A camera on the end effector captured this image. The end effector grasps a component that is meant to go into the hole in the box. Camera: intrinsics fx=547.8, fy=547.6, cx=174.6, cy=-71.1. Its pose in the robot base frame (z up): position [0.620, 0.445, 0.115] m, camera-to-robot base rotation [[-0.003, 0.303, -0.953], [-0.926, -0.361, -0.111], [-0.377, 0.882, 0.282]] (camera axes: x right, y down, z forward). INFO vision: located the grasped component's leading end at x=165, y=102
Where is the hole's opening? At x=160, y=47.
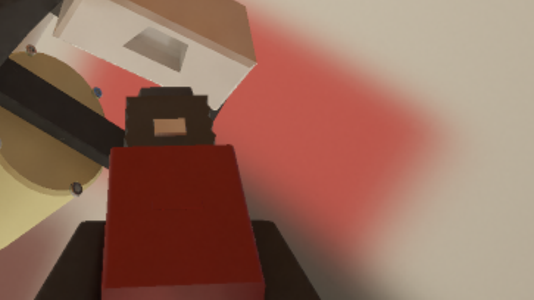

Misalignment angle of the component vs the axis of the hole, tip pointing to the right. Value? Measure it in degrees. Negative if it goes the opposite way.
-4
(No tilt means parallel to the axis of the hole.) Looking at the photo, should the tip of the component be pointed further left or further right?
It should be pointed further right.
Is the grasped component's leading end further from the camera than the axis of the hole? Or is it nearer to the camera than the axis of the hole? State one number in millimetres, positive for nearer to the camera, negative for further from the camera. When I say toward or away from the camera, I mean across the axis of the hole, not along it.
-0.5
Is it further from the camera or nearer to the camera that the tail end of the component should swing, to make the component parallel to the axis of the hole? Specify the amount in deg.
further, 6°
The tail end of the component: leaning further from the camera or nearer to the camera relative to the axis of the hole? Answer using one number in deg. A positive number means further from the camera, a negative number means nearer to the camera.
-6
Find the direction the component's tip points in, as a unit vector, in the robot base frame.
[-1.00, 0.08, -0.03]
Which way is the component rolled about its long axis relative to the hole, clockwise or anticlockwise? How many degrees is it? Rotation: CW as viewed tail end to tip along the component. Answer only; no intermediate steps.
anticlockwise, 29°
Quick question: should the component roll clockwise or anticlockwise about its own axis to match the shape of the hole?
clockwise
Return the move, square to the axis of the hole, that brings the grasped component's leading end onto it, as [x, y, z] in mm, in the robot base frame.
[0.1, 2.1, 0.2]
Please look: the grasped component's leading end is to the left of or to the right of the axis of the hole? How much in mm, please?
right, 2.0 mm
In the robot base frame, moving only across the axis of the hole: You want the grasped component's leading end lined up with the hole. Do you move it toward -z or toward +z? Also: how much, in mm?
+z, 0.2 mm
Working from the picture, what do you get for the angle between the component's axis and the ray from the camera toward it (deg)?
38°
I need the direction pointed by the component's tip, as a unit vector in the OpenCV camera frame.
[-0.06, -0.36, 0.93]
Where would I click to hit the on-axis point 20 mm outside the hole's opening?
x=158, y=94
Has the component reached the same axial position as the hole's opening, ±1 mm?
no
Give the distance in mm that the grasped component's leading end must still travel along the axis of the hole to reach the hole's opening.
22.2 mm
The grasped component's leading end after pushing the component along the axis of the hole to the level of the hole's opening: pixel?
x=166, y=49
